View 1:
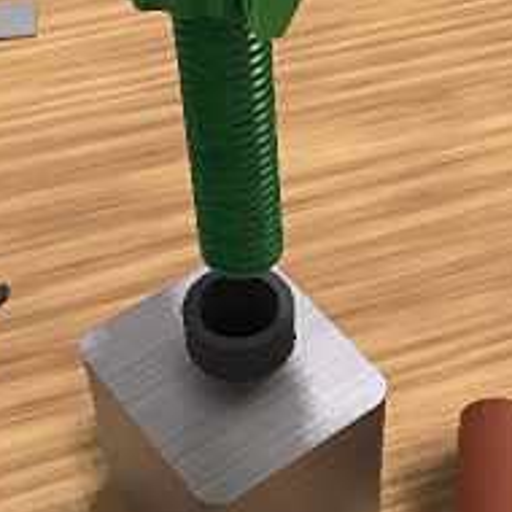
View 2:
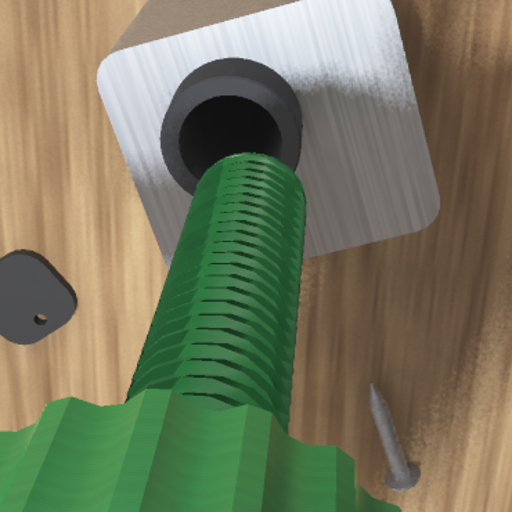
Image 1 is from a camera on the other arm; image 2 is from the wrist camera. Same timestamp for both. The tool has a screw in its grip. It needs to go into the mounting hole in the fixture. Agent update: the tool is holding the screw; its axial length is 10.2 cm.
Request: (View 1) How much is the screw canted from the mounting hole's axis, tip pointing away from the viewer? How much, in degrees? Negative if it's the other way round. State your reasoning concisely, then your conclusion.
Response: If it were straight, the screw would be seen about 41° from end-on
It's seen about 42° from end-on
Its back end leans 42 - 41 = 1° away from the viewer, so its tip points toward the viewer
So: -1
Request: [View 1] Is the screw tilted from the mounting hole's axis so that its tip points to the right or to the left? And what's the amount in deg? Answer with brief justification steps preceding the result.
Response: Tip at (241, 249)
50 mm back along its center line: (227, 89)
If it were straight, that would be at (230, 92)
The difference has a component of 2.9 px to the left
At about 4.83 px/mm, that's 2.9 / 4.83 = 0.6 mm
Its back end leans asin(0.6 / 50) = 1° that way, so its tip points to the right
So: Right, 1°
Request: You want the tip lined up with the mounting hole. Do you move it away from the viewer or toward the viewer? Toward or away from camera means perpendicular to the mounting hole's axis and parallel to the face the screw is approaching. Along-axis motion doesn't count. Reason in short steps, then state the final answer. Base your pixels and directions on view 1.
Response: View 1: tip at (241, 249), mounting hole at (238, 305)
View 2: tip at (251, 202), mounting hole at (230, 144)
Let g be the gap along the axis, d the offset away from view 1's camera, and s the offset to the right in view 1
s ≈ 1.8 mm
In view 1 it looks 13.1 mm out along the axis: 0.62 g + 0.78 d = 13.1
In view 2 it looks 5.9 mm across the axis (right is positive): -1.0 d + 0.03 s = 5.9
Solving: g = 28.5 mm, d = -5.8 mm
So: Away
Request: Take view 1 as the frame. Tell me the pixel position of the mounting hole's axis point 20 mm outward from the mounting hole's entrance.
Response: (234, 254)
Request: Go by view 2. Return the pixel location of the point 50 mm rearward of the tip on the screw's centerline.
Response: (216, 368)
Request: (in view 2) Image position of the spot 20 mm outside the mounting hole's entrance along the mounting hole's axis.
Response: (221, 184)
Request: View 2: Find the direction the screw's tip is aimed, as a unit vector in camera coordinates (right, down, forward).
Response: [0.02, -0.43, 0.90]
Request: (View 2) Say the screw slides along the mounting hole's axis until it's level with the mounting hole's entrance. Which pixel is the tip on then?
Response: (260, 144)
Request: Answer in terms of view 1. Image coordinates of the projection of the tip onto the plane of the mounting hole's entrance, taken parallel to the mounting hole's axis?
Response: (247, 323)
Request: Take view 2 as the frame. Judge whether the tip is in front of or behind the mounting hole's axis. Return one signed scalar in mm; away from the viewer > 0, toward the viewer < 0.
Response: -1.4
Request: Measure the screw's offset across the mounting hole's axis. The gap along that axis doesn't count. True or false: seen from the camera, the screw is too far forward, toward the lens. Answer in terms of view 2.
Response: True
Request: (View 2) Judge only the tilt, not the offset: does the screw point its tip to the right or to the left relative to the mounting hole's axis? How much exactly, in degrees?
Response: Right, 1°
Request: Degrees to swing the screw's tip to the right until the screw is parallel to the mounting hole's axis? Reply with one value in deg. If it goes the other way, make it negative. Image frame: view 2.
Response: -1
